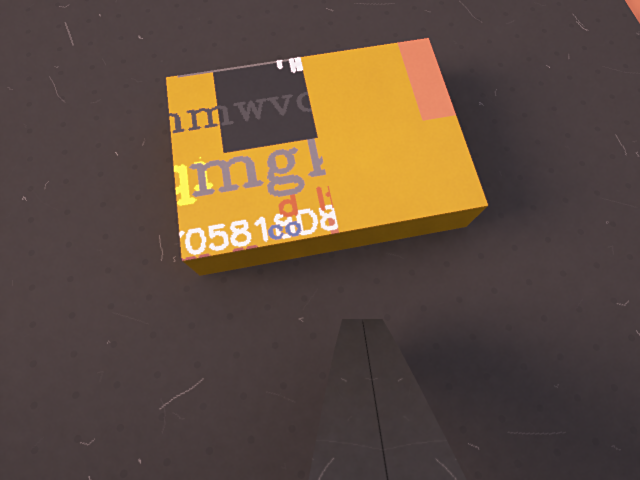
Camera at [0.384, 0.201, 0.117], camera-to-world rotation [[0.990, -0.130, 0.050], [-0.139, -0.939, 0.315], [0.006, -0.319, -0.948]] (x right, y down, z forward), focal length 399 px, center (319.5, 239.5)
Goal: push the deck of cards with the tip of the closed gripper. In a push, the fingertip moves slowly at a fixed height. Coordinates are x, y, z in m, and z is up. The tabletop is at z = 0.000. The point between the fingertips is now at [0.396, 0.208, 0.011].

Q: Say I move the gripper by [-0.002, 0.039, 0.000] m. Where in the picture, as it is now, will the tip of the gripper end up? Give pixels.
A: [328, 203]

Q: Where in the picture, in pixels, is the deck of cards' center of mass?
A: [318, 152]

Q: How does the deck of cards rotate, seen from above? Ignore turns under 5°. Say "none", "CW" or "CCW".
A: none
